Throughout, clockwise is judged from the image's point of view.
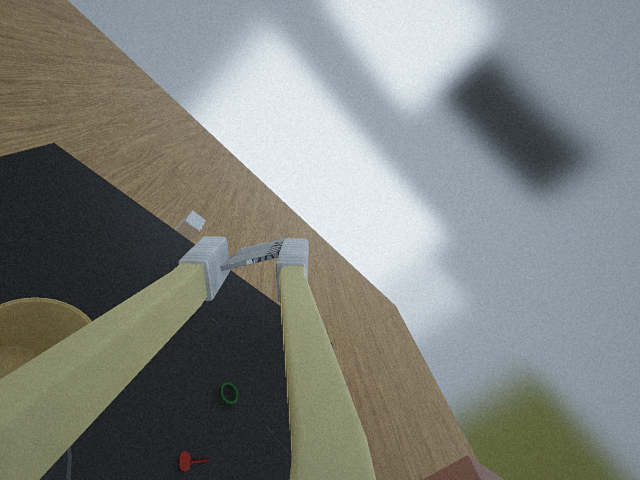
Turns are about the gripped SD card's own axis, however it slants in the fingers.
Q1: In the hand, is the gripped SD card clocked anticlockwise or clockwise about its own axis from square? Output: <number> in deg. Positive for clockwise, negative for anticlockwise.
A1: -15.2
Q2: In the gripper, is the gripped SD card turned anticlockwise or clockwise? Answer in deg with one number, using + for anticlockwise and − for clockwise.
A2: +15.2
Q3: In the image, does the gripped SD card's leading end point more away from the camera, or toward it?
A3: away
